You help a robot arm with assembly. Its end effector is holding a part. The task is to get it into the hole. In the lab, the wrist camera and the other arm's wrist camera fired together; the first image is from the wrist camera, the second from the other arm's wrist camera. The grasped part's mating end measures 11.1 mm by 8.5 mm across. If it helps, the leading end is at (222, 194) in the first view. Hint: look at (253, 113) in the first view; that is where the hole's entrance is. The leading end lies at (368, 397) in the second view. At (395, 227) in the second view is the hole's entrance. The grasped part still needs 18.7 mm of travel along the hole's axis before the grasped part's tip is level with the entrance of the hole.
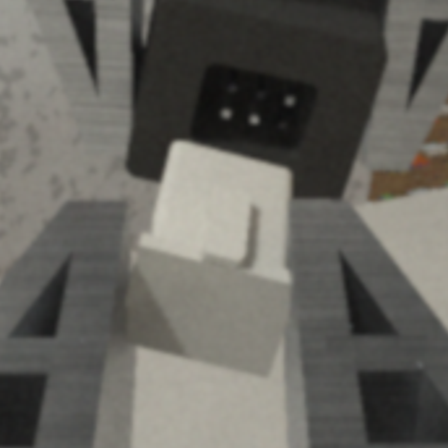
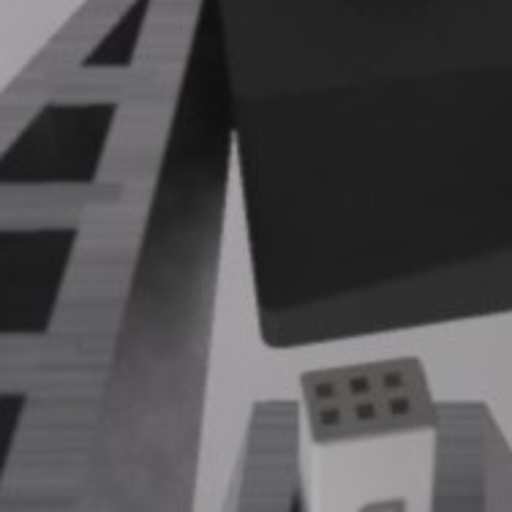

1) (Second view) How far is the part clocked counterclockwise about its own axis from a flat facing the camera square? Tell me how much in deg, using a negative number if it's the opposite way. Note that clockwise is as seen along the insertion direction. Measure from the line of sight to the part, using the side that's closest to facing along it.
-12

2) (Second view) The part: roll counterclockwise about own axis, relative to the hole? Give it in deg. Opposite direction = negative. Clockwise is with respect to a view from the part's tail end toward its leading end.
-1

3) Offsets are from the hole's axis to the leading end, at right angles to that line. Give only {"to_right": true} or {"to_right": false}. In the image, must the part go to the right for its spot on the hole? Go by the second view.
{"to_right": true}

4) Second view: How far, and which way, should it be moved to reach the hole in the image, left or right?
2.9 mm right

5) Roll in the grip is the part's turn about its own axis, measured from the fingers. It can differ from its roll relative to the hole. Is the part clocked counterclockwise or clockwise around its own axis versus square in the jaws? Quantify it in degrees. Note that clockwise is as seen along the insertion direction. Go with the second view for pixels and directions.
clockwise, 15°

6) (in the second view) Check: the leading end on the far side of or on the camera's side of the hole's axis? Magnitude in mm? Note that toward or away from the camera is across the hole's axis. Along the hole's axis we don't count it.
camera's side, 1.8 mm

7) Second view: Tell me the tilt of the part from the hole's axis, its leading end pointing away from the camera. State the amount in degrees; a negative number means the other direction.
4

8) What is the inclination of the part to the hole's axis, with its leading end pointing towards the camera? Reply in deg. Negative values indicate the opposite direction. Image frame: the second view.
-4
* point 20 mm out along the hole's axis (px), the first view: (252, 222)
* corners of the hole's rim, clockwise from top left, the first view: (206, 61), (321, 86), (297, 163), (187, 140)
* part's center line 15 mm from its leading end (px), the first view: (210, 282)
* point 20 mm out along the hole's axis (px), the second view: (400, 388)
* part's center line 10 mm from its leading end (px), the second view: (366, 474)
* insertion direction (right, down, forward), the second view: [0.01, -0.81, -0.59]
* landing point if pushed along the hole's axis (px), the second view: (360, 246)
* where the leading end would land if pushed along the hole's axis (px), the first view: (226, 95)

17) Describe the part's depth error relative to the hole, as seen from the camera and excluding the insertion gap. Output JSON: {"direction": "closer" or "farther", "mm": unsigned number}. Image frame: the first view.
{"direction": "closer", "mm": 2.0}

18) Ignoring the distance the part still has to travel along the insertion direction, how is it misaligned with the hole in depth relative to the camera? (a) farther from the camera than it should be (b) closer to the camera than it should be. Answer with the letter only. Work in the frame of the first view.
b

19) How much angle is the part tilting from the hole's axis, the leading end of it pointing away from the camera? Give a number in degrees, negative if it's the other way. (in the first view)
4

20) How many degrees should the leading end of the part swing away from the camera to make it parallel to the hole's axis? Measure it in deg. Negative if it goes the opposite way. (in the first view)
-4
